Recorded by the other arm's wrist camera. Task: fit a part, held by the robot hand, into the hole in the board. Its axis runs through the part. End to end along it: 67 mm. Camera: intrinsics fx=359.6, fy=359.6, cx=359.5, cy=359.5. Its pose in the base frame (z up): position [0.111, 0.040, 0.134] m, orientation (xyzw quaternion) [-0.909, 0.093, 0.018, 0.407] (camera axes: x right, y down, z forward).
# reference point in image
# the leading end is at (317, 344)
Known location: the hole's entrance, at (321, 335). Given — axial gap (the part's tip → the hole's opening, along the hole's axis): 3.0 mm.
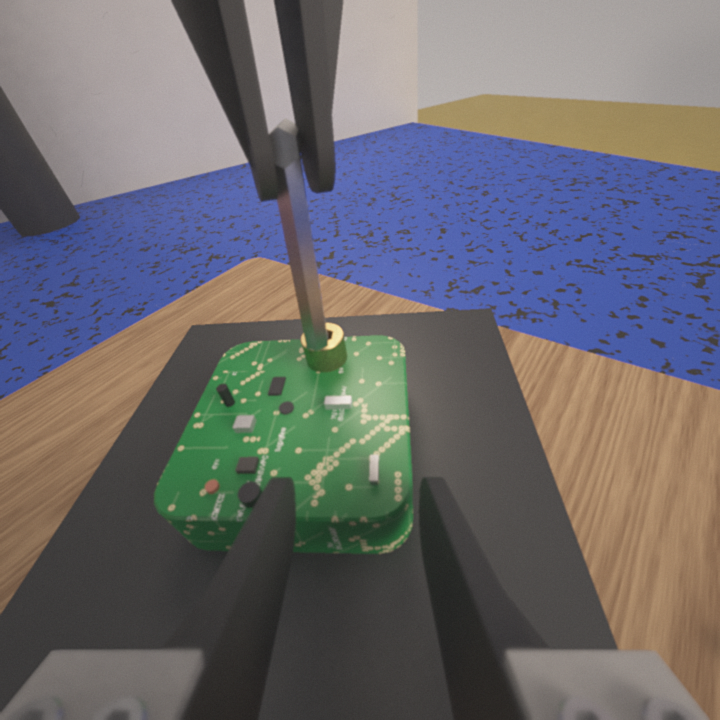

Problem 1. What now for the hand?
Tilt the part's back end 3° to the left and 4° nearer to the camera, pivoting on its leading end. Turn it 9° clockwise, as seen from its back end. Move the part 2.3 mm to the right and 8.9 mm further from the camera. Then push it straight in.
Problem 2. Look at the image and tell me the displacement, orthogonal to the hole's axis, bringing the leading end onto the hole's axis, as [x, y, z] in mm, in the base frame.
[1.7, 9.0, 0.0]
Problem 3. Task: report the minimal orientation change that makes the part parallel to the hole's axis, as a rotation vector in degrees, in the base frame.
[4, -3, 0]
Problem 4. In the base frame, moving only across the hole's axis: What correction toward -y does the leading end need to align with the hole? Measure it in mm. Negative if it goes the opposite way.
-9.0
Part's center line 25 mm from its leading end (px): (306, 281)
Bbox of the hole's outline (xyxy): [310, 328, 333, 343]
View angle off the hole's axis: 53°
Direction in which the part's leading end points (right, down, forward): [0.07, 0.79, 0.62]
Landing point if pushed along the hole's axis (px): (319, 351)
